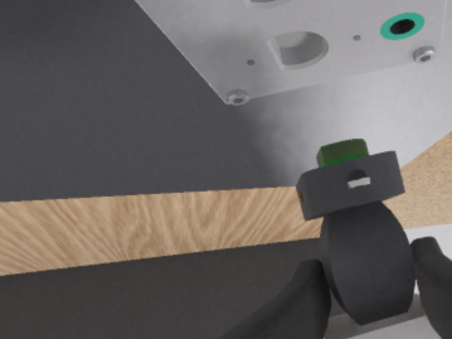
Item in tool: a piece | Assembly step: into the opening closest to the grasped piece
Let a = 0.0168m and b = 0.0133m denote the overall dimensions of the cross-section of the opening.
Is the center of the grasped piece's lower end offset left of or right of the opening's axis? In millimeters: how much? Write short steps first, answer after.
Leading end at [335, 147], opening at [294, 51]
Gap along the axis ≈ 27.9 mm
Pushed straight in, it lands at [316, 45]
Its miss has a component of 22.6 px right
Scale that way ≈ 3.77 px/mm
Offset = 22.6 / 3.77 = 6.0 mm
Final answer: 6.0 mm right
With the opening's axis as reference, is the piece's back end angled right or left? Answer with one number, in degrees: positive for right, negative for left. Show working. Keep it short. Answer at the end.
Leading end at [335, 147]
50 mm back along its center line: [381, 329]
If it were straight, that would be at [369, 336]
The difference has a component of 14.2 px right
At about 3.79 px/mm, that's 14.2 / 3.79 = 3.7 mm
Its back end leans asin(3.7 / 50) = 4° that way, so its leading end points left
Final answer: +4
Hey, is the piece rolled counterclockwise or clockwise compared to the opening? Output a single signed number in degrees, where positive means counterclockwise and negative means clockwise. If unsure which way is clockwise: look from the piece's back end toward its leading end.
-14
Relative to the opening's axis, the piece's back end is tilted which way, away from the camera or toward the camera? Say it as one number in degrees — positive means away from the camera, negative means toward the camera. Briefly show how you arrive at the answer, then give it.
If it were straight, the piece would be seen about 70° from end-on
It's seen about 82° from end-on
Its back end leans 82 - 70 = 12° away from the camera, so its leading end points toward the camera
Final answer: +12
